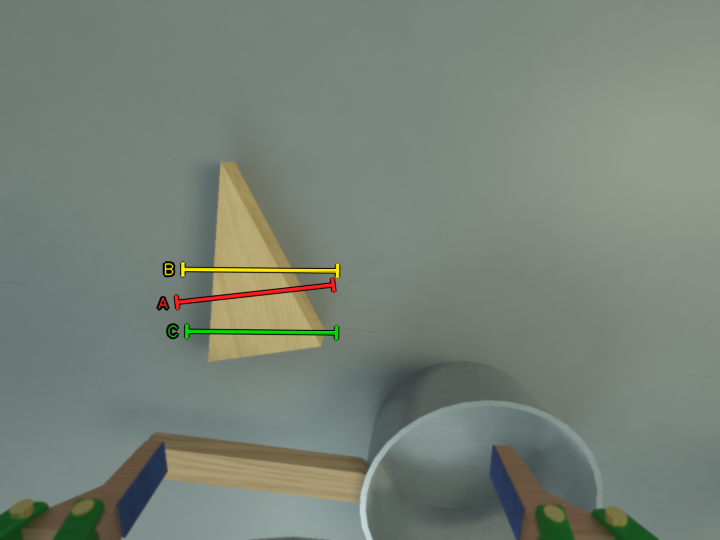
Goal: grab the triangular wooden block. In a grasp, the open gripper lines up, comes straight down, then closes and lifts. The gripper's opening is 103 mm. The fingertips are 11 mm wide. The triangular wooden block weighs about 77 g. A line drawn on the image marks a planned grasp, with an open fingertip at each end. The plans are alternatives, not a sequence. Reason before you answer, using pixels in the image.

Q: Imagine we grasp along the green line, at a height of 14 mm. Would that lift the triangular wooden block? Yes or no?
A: Open fingertips: (186, 331) and (336, 332)
Way in: clear.
The fingers overlap it by 13 mm from their tips.
Width at the pads: 73 mm
Once gripped, the pads press on it about 5° from head-on.
Weight: about 77 g
Center of mass: (256, 288), 33 mm horizontally from the middle of where it's gripped
The pads can hold that.
Answer: Yes

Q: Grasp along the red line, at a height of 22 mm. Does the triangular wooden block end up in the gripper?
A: Open fingertips: (176, 302) and (333, 284)
Way in: clear.
The fingers overlap it by 5 mm from their tips.
Width at the pads: 54 mm
Once gripped, the pads press on it about 15° from head-on.
Weight: about 77 g
Center of mass: (256, 288), 2 mm horizontally from the middle of where it's gripped
The pads can hold that.
Answer: Yes.
